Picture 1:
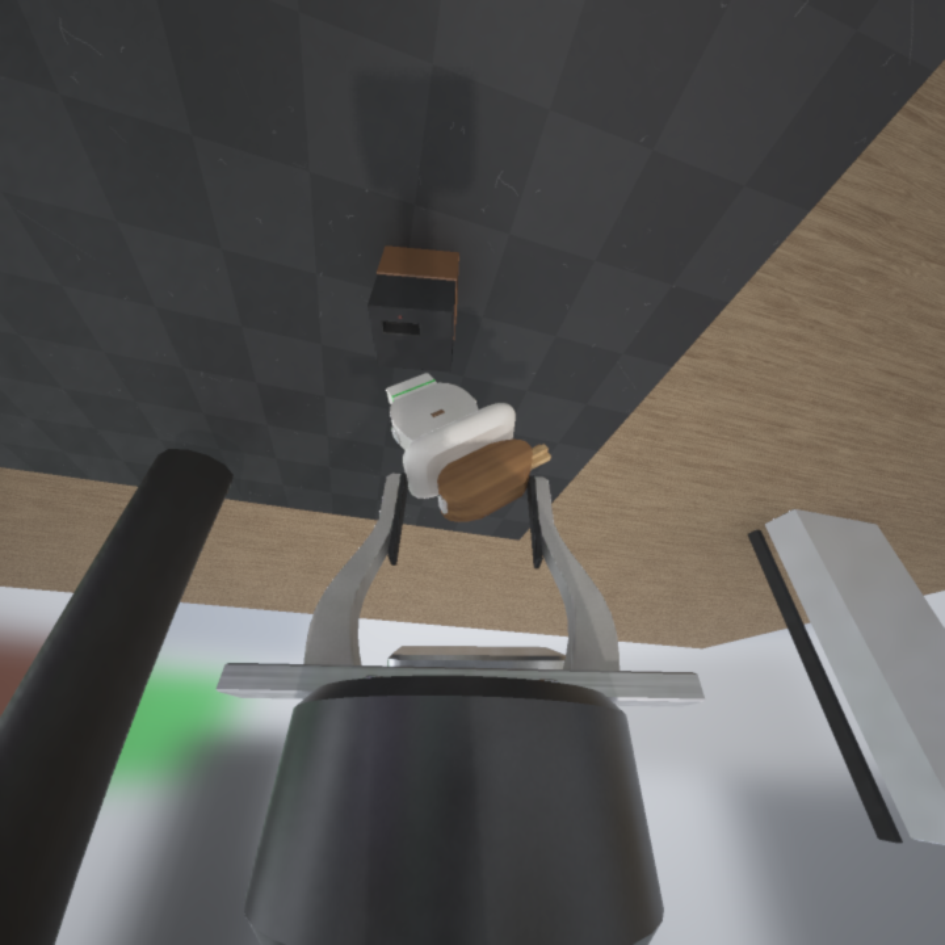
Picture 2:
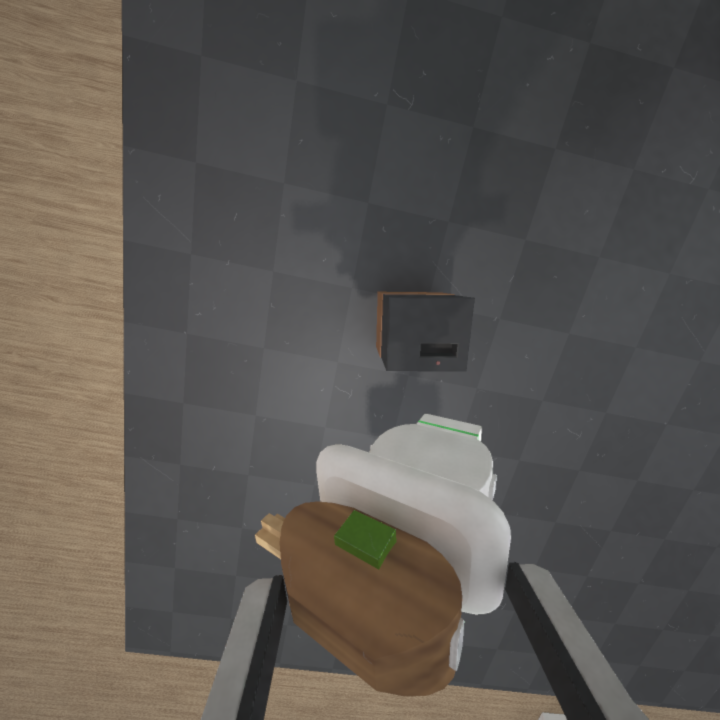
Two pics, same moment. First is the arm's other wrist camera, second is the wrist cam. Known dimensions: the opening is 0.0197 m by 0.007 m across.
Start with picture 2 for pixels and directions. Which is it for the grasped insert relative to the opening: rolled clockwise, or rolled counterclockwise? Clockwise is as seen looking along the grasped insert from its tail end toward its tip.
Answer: counterclockwise

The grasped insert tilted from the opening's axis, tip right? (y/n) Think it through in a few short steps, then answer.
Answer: Tip at (451,427)
50 mm back along its center line: (384,543)
If it were straight, that would be at (545,563)
The difference has a component of 141.9 px left
At about 5.1 px/mm, that's 141.9 / 5.1 = 27.8 mm
Its tail end leans asin(27.8 / 50) = 34° that way, so its tip points right
Answer: yes

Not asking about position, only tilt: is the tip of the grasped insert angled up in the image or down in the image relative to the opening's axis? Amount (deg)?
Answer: 5° up

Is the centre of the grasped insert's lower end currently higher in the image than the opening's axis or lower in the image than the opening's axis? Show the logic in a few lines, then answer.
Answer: Tip at (451,427), opening at (438,350)
Gap along the axis ≈ 58.9 mm
Pushed straight in, it lands at (415,374)
Its miss has a component of 24.2 px down in the image
Scale that way ≈ 1.8 px/mm
Offset = 24.2 / 1.8 = 13.4 mm
Answer: lower

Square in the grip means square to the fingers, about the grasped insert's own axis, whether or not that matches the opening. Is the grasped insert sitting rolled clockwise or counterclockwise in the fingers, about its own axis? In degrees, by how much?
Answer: 1° counterclockwise

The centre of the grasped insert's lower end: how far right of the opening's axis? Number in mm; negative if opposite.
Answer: -11.8

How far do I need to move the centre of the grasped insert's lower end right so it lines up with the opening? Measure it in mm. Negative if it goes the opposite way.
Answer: 11.8
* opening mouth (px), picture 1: (401,328)
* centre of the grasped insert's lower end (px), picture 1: (407,386)
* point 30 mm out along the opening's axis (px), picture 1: (393,365)
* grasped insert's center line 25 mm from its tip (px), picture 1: (437,421)
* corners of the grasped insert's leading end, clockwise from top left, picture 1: (386,388), (426,373), (427,384), (389,400)
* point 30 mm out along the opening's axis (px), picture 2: (459,366)
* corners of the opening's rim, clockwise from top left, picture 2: (421,343), (458,344), (456,356), (420,356)
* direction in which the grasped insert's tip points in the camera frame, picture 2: [0.53, -0.30, 0.79]
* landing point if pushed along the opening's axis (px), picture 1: (421,307)
